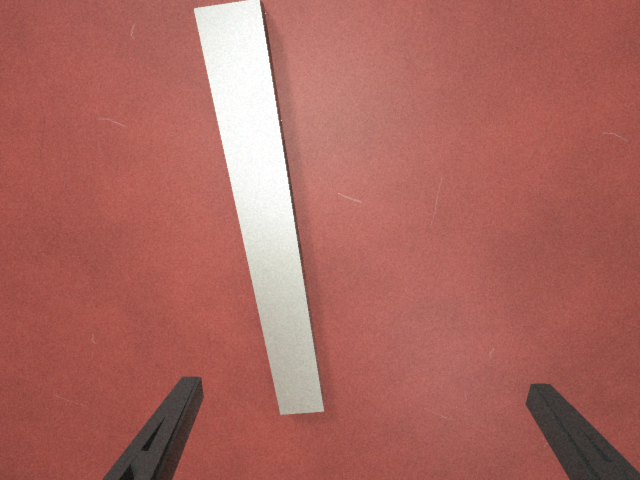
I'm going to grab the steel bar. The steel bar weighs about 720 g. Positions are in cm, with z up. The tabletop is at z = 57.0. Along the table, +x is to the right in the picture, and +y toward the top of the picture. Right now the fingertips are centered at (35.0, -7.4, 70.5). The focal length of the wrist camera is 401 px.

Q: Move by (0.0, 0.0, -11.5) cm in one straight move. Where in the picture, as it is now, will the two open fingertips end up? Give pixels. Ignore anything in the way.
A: (266, 228) and (427, 230)

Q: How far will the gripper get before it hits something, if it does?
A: All the way
